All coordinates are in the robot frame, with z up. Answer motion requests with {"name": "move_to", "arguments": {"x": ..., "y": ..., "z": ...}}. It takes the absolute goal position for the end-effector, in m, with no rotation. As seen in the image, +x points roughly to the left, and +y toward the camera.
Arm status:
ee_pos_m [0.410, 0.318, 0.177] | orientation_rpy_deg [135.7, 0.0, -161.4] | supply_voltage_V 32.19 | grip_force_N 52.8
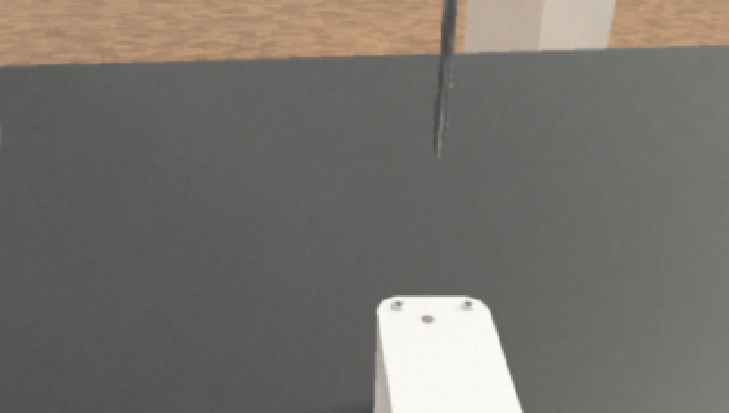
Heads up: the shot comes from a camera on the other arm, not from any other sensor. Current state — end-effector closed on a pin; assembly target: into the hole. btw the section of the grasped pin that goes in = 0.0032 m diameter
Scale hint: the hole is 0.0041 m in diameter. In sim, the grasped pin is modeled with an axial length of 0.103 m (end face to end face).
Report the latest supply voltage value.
32.19 V

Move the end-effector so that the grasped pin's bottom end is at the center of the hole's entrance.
{"name": "move_to", "arguments": {"x": 0.410, "y": 0.329, "z": 0.138}}
